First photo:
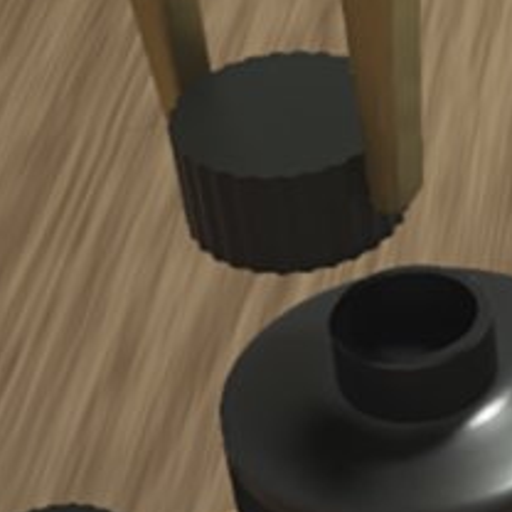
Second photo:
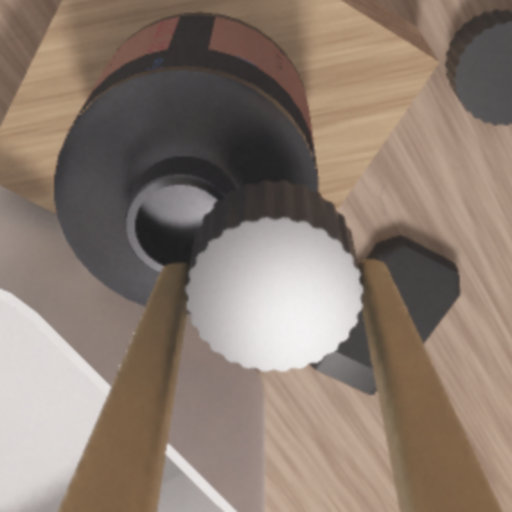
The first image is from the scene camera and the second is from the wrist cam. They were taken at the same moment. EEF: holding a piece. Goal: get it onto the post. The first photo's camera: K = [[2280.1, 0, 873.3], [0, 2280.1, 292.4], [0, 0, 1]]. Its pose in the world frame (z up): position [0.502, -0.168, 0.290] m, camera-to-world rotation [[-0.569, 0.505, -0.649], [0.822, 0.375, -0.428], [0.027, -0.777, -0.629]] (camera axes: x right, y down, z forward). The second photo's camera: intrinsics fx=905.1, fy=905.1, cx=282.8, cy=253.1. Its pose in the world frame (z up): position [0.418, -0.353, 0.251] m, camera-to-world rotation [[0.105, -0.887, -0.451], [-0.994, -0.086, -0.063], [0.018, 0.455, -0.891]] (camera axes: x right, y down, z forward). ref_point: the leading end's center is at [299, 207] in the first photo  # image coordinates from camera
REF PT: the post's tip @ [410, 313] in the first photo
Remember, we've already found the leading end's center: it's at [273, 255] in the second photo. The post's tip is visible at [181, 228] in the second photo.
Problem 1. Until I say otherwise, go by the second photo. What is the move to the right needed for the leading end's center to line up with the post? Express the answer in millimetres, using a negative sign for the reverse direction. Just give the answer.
-17
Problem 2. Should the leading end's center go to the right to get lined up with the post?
no
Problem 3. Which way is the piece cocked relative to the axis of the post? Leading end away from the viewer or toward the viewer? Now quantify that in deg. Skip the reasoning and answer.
0.0°
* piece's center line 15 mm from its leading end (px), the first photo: [283, 112]
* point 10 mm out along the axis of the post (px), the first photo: [402, 253]
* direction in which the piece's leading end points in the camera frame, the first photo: [-0.03, 0.78, 0.63]
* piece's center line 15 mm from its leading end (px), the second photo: [274, 297]
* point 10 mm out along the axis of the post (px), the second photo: [177, 253]
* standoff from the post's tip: 11 mm
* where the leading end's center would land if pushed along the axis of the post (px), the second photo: [273, 229]
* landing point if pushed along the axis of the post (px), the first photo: [309, 271]
